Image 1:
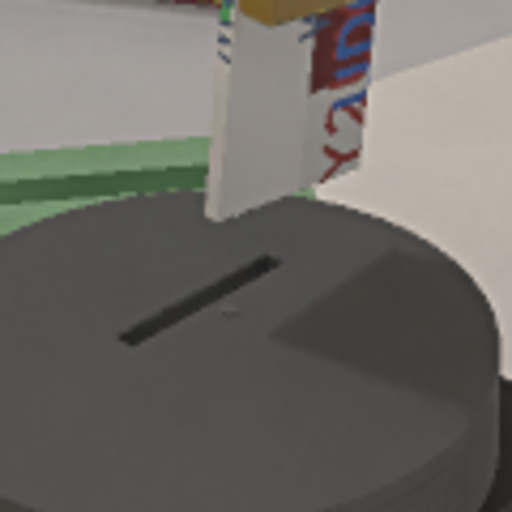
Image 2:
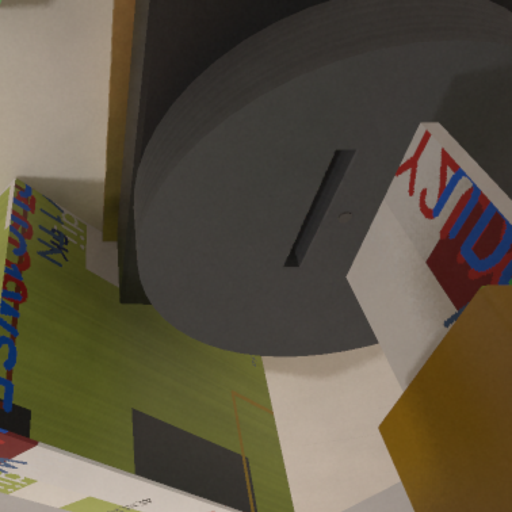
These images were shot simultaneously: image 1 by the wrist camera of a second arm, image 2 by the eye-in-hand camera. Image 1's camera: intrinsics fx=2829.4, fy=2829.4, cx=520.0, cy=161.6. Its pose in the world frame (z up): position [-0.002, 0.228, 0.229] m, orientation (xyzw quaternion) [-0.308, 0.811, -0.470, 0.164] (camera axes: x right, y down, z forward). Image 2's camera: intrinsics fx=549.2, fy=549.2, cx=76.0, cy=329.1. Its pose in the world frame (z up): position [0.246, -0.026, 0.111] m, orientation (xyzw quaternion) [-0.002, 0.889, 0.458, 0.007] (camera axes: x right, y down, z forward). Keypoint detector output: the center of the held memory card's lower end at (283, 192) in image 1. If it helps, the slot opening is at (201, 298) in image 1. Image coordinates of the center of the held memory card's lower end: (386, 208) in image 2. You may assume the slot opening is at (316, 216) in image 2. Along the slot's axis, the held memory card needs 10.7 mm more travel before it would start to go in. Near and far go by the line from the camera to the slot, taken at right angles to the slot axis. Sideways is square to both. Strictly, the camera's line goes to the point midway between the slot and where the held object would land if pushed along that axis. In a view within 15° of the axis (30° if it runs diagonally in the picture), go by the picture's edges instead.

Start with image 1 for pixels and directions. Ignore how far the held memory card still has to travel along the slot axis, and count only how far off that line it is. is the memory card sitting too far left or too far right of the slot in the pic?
too far right
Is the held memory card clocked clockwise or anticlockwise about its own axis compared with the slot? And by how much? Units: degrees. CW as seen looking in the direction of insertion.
0 deg
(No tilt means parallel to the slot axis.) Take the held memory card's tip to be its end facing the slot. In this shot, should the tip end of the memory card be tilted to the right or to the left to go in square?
It should be tilted to the right.
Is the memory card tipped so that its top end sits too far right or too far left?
right
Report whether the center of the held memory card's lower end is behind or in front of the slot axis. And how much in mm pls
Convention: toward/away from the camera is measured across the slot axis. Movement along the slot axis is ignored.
behind, 5.9 mm
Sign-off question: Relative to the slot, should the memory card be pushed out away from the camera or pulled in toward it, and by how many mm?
In toward the camera, 5.9 mm
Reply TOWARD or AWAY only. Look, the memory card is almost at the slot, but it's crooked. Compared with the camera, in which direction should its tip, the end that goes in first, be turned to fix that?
AWAY
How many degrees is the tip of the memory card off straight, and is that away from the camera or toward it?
4°, toward the camera
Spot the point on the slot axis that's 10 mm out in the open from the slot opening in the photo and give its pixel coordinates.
(198, 226)
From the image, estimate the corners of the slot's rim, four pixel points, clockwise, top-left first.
(115, 336), (267, 253), (284, 261), (132, 345)
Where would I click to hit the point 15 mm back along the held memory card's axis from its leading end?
(294, 78)
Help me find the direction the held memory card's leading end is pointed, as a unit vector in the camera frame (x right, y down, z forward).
[-0.12, 0.90, 0.42]
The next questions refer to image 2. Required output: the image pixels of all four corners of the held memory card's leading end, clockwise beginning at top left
(419, 121), (437, 121), (359, 276), (345, 276)
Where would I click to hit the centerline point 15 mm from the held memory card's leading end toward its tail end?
(436, 285)
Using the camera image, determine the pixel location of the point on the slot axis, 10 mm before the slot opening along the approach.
(332, 262)
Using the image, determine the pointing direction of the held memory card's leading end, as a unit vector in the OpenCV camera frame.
[0.00, -0.73, 0.68]
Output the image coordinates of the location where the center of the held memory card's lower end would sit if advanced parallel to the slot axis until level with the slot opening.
(362, 157)
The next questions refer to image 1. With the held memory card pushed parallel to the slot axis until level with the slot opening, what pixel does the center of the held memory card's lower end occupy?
(285, 268)
